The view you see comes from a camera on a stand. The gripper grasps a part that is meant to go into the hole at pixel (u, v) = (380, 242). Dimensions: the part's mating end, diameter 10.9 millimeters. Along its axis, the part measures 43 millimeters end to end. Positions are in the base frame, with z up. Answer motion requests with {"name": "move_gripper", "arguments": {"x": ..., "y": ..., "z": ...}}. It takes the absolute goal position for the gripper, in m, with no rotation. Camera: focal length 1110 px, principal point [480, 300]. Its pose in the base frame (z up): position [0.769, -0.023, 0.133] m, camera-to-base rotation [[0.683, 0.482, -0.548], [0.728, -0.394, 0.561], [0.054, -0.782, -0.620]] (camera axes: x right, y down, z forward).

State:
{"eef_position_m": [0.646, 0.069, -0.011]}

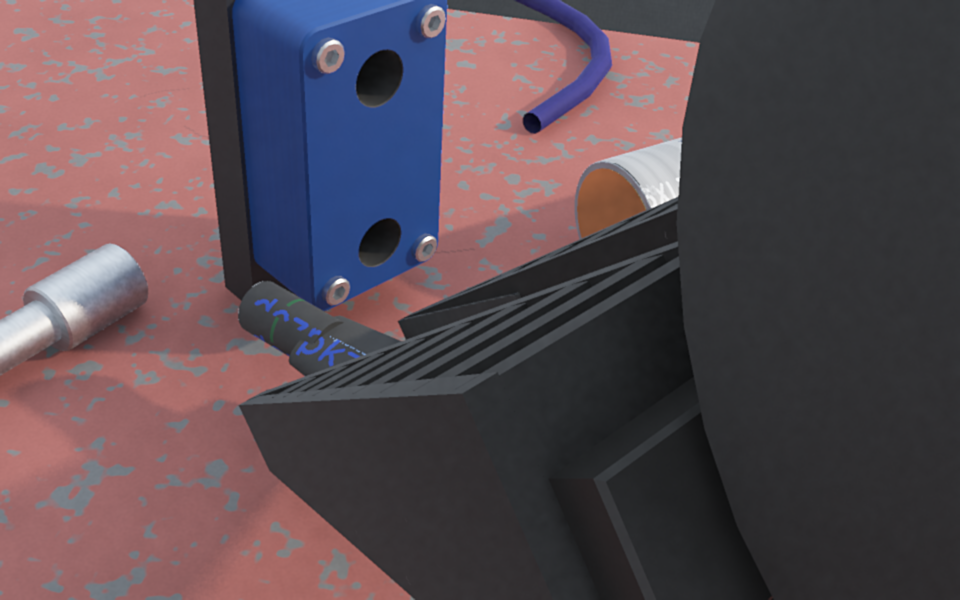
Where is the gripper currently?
[0.646, 0.069, -0.011]
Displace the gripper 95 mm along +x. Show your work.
Now at [0.646, 0.069, -0.011]
Move by [0.095, 0.000, 0.000]
x: 0.646 + 0.095 = 0.741
y: 0.069 + 0.000 = 0.069
z: -0.011 + 0.000 = -0.011
=> {"name": "move_gripper", "arguments": {"x": 0.741, "y": 0.069, "z": -0.011}}
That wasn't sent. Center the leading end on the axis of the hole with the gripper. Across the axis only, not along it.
{"name": "move_gripper", "arguments": {"x": 0.646, "y": 0.102, "z": -0.011}}
